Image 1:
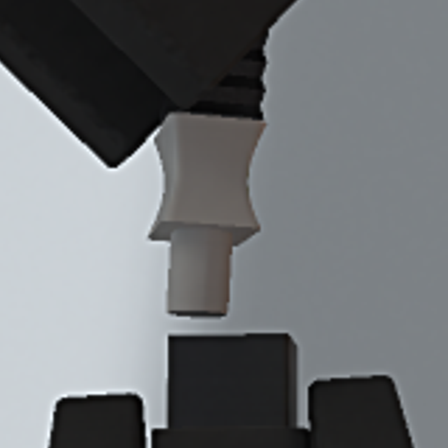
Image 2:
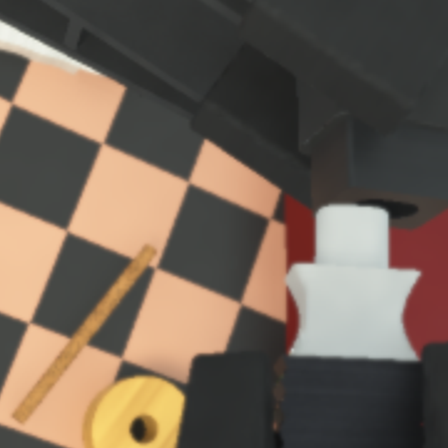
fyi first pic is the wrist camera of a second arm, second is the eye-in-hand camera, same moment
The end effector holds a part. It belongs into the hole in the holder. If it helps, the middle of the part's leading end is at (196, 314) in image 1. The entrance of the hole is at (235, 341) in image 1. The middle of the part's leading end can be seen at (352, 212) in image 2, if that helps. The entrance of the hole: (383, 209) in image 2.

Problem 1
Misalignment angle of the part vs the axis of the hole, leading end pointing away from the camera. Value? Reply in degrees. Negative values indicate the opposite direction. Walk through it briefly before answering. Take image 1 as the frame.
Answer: Leading end at (196, 314)
20 mm back along its center line: (209, 110)
If it were straight, that would be at (197, 111)
The difference has a component of 1.5 px towards the camera
At about 2.55 px/mm, that's 1.5 / 2.55 = 0.6 mm
Its rear end leans asin(0.6 / 20) = 2° that way, so its leading end points away from the camera
=> +2
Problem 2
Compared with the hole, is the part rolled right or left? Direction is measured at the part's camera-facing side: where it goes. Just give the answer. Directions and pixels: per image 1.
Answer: Right
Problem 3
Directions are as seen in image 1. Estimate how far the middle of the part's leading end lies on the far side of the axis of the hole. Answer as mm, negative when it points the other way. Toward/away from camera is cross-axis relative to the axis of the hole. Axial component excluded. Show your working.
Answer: Image 1: leading end at (196, 314), hole at (235, 341)
Image 2: leading end at (352, 212), hole at (383, 209)
Let g be the gap along the axis, d the offset away from image 1's camera, and s the offset to the right in image 1
s ≈ -3.7 mm
In image 1 it looks 2.6 mm out along the axis: 1.0 g - 0.09 d = 2.6
In image 2 it looks -3.6 mm across the axis (right is positive): 0.93 d - 0.36 s = -3.6
Solving: g = 2.1 mm, d = -5.3 mm
=> -5.3
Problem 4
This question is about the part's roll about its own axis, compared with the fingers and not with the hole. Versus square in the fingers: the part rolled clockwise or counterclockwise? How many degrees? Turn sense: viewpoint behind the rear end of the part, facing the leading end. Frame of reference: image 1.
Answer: Clockwise, 10 deg
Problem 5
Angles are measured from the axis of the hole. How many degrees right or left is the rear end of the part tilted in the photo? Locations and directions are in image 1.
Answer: 3° right.
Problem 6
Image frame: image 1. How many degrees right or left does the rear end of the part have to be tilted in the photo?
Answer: 3° left.
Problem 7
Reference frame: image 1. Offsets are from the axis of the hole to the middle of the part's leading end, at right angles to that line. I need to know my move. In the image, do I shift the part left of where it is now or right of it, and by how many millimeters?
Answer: Right of it, 3.7 mm
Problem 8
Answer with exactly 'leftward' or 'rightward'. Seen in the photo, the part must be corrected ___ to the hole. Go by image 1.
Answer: rightward
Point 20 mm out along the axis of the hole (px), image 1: (234, 144)
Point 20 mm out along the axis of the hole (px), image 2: (389, 372)
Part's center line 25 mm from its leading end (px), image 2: (348, 429)
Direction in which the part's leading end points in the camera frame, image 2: [0.01, -0.95, 0.31]
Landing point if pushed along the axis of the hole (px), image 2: (352, 195)
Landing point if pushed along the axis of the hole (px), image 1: (196, 336)
